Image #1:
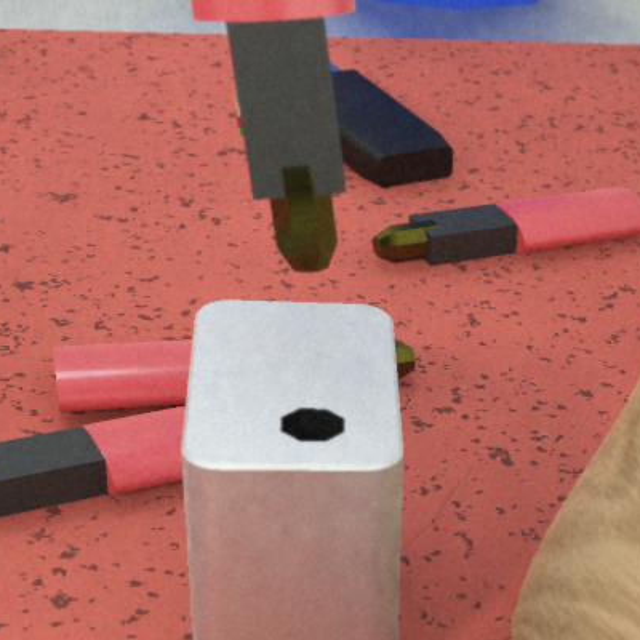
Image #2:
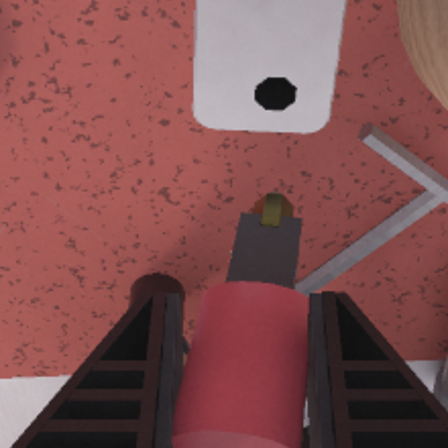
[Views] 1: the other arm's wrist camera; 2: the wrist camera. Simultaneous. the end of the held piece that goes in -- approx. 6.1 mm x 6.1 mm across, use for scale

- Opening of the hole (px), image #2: (275, 94)
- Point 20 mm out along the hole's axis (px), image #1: (311, 264)
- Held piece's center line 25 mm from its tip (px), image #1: (275, 16)
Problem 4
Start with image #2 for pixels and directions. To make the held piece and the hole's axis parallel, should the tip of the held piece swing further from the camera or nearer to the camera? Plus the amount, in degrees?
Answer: Nearer, 11°
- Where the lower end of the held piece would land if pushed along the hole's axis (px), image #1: (312, 445)
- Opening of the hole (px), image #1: (312, 424)
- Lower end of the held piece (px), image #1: (310, 267)
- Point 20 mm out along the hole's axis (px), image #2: (277, 173)
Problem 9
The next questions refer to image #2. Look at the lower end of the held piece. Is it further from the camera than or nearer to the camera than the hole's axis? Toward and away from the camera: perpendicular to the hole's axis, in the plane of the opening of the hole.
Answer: Further
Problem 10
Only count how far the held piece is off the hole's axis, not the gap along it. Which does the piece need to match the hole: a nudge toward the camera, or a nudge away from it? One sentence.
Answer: It needs a nudge toward the camera.
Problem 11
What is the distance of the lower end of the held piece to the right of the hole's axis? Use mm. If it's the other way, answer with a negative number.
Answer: 0
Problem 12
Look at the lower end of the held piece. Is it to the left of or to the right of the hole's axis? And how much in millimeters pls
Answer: 0 mm
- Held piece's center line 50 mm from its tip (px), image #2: (235, 436)
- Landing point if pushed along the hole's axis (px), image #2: (273, 114)
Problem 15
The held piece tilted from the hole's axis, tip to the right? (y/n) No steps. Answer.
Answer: Yes
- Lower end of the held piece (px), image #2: (275, 201)
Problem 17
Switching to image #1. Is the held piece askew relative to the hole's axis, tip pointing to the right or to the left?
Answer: Right
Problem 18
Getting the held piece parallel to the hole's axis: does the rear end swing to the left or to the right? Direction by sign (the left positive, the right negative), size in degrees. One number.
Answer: -7
